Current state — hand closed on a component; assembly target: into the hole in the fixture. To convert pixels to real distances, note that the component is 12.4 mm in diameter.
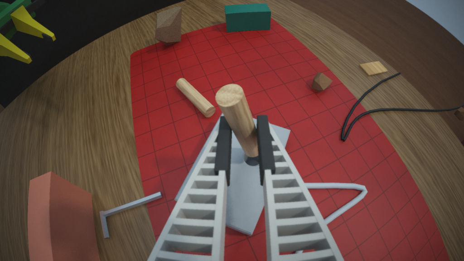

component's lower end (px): (253, 148)
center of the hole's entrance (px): (252, 156)
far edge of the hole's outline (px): (253, 148)
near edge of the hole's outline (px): (252, 165)
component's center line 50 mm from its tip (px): (232, 102)
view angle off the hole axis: 25 degrees
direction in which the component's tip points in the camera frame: [0.27, 0.48, 0.83]
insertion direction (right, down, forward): [0.06, 0.53, 0.84]
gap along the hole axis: 13.2 mm
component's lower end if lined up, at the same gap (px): (253, 148)
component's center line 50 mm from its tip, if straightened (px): (255, 97)
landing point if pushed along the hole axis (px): (252, 156)

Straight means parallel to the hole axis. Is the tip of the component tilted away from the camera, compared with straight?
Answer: Yes

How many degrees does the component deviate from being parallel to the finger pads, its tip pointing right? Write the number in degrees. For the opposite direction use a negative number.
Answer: 12

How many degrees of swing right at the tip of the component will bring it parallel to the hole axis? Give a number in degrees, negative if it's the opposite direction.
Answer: -12

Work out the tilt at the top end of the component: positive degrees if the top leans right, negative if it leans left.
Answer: -12°
